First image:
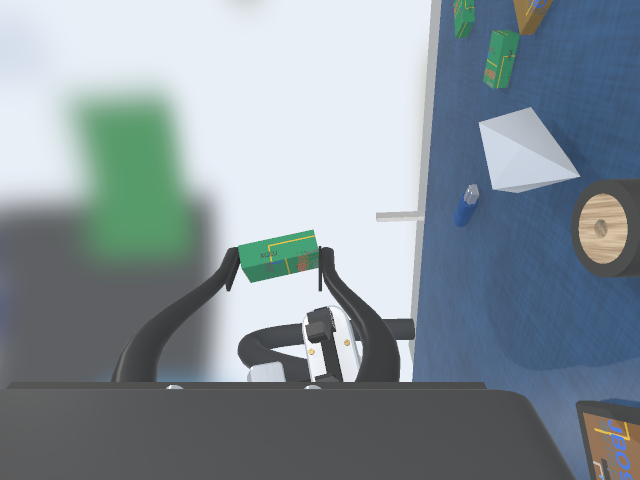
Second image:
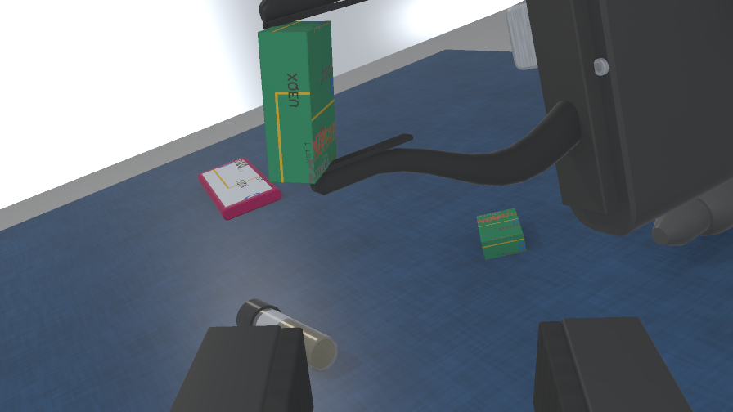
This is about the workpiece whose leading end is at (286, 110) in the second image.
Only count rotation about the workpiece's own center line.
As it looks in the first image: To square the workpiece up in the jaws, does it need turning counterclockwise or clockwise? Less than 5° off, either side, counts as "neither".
clockwise
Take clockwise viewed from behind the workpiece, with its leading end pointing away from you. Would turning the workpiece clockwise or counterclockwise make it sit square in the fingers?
clockwise
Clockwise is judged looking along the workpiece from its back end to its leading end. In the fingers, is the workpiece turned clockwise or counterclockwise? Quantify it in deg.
13° counterclockwise
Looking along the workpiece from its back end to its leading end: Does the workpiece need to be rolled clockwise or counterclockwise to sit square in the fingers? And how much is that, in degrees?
13° clockwise
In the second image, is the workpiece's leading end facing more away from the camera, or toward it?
toward
